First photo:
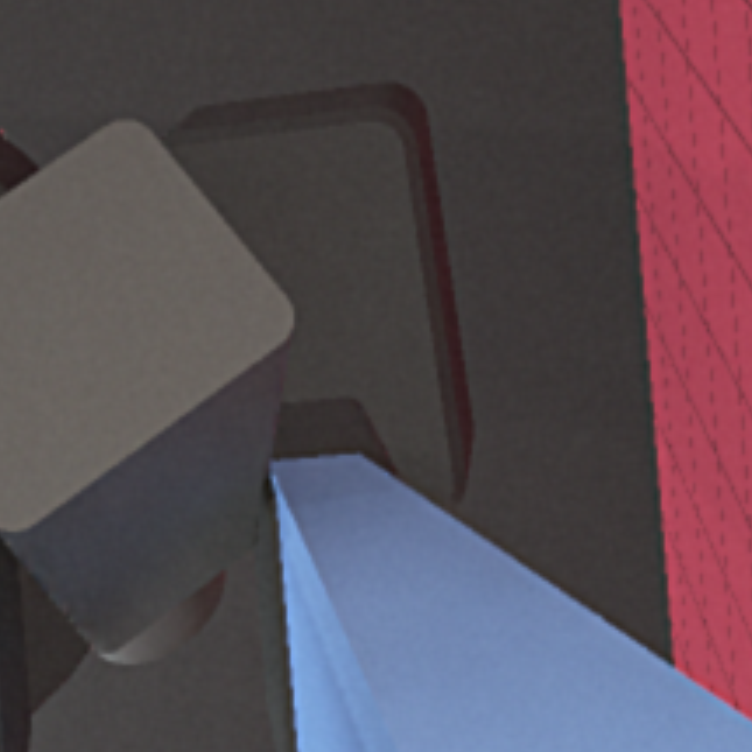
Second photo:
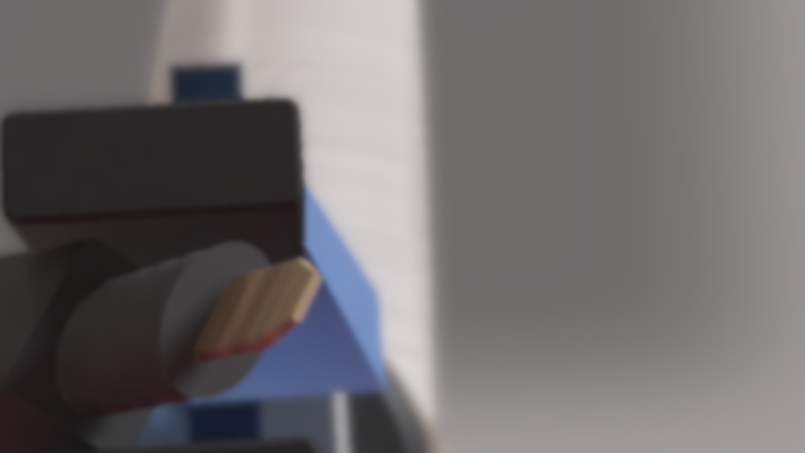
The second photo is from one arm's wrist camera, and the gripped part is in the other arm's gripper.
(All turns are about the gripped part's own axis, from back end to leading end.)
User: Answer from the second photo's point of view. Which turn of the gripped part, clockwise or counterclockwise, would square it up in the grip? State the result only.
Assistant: Counterclockwise
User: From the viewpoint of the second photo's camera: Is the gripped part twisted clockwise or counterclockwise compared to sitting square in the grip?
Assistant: Clockwise
